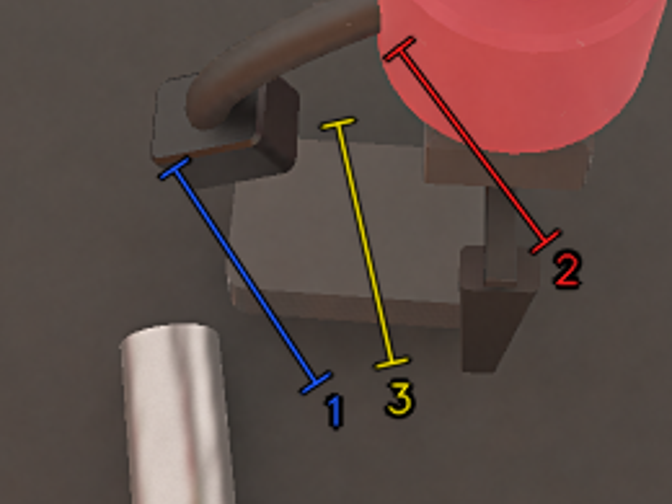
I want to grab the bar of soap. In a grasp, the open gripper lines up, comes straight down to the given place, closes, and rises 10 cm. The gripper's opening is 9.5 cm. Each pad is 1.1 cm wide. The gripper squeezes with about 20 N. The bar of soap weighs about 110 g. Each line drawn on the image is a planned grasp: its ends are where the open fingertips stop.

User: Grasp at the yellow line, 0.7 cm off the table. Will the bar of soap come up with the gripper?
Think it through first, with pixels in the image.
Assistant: Open fingertips: (338, 123) and (392, 363)
Way in: clear.
The fingers overlap it by 1.9 cm from their tips.
Width at the pads: 6.3 cm
Once gripped, the pads press on it about 15° from head-on.
Weight: about 110 g
Center of mass: (358, 231), 0.2 cm horizontally from the middle of where it's gripped
The pads can hold that.
Answer: Yes
